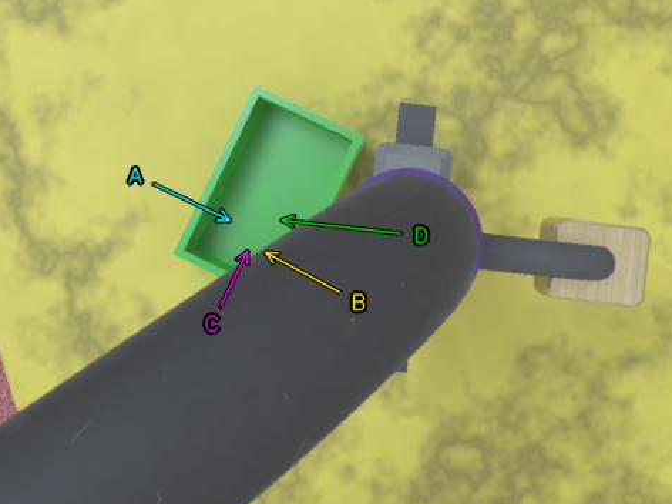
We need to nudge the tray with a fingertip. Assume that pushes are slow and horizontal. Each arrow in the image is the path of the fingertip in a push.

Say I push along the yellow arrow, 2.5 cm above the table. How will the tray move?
It slides, and turns clockwise by about 20° (seen from above).
